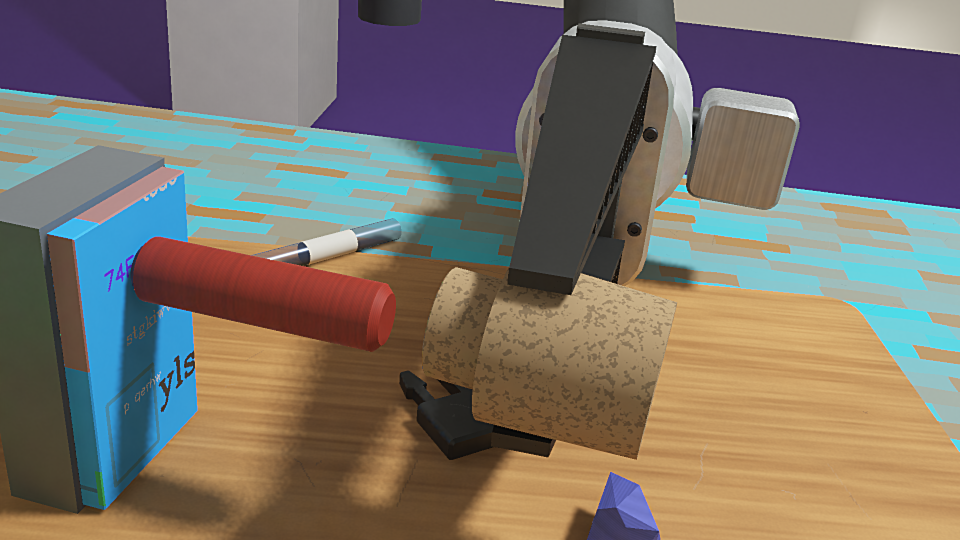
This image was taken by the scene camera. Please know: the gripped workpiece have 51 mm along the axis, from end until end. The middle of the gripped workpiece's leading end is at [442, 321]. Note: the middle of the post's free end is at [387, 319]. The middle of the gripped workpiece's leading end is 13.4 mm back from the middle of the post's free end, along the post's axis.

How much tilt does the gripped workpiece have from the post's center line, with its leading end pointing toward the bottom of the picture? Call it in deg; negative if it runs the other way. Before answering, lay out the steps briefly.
Leading end at [442, 321]
50 mm back along its center line: [654, 379]
If it were straight, that would be at [657, 367]
The difference has a component of 12.8 px toward the bottom of the picture
At about 4.52 px/mm, that's 12.8 / 4.52 = 2.8 mm
Its rear end leans asin(2.8 / 50) = 3° that way, so its leading end points toward the top of the picture
Final answer: -3
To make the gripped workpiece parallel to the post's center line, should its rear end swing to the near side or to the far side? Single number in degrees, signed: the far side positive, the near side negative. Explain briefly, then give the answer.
If it were straight, the gripped workpiece would be seen about 78° from end-on
It's seen about 76° from end-on
Its rear end leans 78 - 76 = 2° to the near side, so its leading end points to the far side
Final answer: 2
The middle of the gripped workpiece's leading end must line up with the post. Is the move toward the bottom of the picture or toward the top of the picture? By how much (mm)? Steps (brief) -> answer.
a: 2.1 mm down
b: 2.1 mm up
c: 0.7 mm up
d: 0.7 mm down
Leading end at [442, 321], post at [387, 319]
Gap along the axis ≈ 13.4 mm
Pushed straight on, it lands at [387, 310]
Its miss has a component of 9.1 px toward the top of the picture
Scale that way ≈ 4.25 px/mm
Offset = 9.1 / 4.25 = 2.1 mm
Final answer: a
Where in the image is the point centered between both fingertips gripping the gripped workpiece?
[529, 367]
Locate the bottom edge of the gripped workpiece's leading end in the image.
[427, 376]
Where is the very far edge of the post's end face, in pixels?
[393, 320]
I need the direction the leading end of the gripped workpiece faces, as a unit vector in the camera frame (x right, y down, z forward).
[-0.94, -0.24, 0.22]
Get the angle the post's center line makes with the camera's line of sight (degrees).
75°
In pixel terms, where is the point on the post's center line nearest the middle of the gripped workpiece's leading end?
[441, 330]
